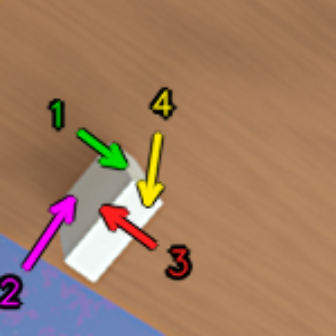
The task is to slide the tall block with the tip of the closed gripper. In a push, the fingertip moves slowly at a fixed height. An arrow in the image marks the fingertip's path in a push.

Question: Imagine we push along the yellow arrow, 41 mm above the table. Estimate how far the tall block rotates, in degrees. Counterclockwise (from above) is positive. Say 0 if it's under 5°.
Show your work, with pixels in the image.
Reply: The push goes from (158, 136) to (147, 202).
In the image, it goes mostly down.
The center of mass is at (103, 205). Projected to the push's height, it's at (106, 214).
The push's line passes right of the center of mass.
Pushing down, right of the center of mass, turns it clockwise.
Answer: -19
